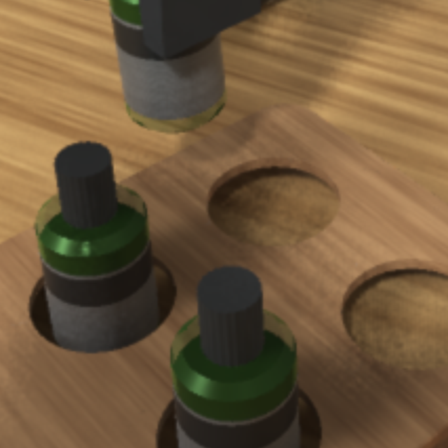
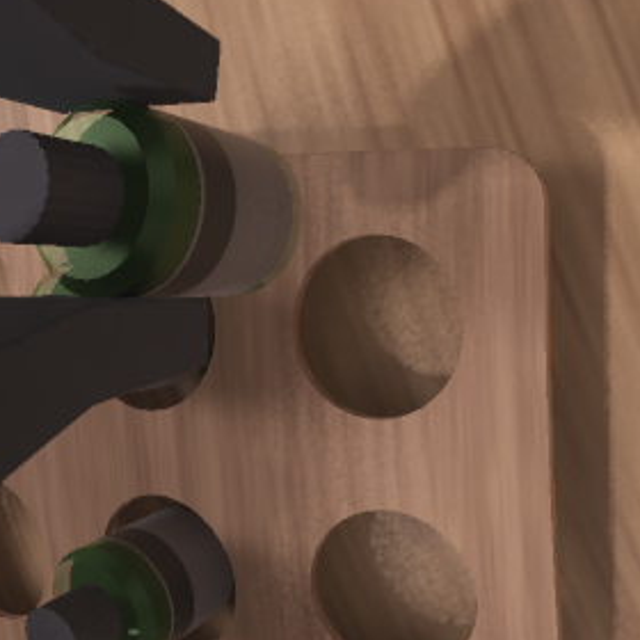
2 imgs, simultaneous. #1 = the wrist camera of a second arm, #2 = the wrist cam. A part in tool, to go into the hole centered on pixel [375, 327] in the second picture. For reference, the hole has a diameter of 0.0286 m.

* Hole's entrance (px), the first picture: (273, 199)
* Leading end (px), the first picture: (177, 107)
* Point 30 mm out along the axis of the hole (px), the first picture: (268, 85)
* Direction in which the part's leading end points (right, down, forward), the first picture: [0.05, 0.82, 0.57]
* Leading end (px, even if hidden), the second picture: (242, 217)
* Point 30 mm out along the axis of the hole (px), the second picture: (296, 339)
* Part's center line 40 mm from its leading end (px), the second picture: (51, 191)
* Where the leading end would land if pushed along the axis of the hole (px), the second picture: (304, 226)
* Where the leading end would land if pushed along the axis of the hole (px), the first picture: (184, 188)
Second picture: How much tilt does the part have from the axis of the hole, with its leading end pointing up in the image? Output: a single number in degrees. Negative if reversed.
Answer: 0
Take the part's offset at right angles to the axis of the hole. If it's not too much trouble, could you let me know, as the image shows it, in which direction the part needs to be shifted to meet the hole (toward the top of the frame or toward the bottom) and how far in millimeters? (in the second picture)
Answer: Toward the bottom of the frame, 15.5 mm
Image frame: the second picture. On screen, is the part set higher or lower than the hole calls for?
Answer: higher
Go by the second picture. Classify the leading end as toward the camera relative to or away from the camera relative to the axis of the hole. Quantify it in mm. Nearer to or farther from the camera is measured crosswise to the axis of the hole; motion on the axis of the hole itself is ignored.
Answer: Away, 12.2 mm
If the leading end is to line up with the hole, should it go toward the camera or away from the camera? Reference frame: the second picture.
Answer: Toward
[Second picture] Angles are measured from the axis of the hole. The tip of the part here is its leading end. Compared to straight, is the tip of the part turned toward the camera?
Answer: Yes
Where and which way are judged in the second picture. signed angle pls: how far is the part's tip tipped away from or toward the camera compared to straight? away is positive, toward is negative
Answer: -2°
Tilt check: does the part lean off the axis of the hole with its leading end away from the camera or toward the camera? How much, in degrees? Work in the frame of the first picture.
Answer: Away, 1°
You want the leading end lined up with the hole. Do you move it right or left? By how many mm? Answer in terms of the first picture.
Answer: Right, 18.8 mm
